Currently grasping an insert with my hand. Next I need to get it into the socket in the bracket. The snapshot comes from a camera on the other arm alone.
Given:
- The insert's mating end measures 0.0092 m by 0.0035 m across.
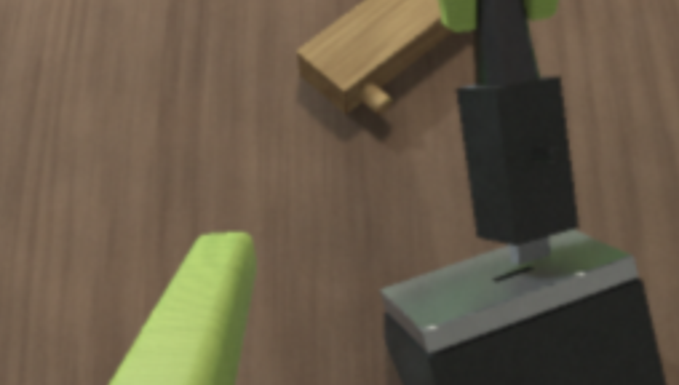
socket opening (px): (512, 274)
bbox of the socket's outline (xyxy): [491, 265, 534, 282]
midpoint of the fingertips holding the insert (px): (499, 20)
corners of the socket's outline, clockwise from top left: (491, 279), (528, 265), (534, 269), (496, 282)
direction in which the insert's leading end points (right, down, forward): [0.13, 0.96, 0.23]
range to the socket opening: 27.2 cm
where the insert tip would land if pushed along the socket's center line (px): (533, 266)
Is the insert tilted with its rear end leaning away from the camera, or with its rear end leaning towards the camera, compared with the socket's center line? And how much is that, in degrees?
2.2° away
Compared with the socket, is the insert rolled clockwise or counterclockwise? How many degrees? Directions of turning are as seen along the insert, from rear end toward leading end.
Unclear from this view: probably between 2.0° clockwise and 31.0° counterclockwise. I'd look again from closer, or from another side.
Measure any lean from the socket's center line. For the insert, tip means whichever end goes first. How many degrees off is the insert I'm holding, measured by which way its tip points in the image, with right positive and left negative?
-7.0°
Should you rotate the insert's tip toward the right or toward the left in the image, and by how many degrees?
Toward the right, 7.0°
